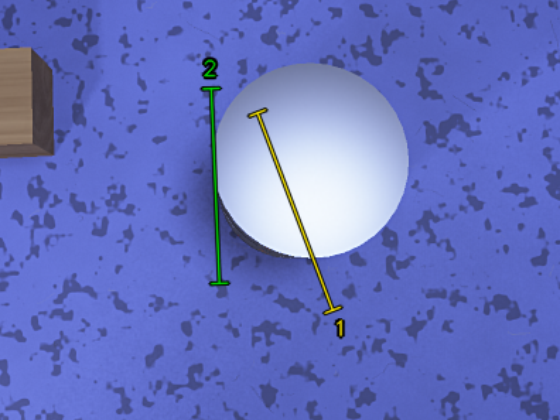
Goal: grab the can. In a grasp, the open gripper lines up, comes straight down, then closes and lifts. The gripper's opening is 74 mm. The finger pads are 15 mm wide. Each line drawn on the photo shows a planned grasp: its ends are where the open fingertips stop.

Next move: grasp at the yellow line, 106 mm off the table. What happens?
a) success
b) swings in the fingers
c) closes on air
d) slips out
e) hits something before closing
e
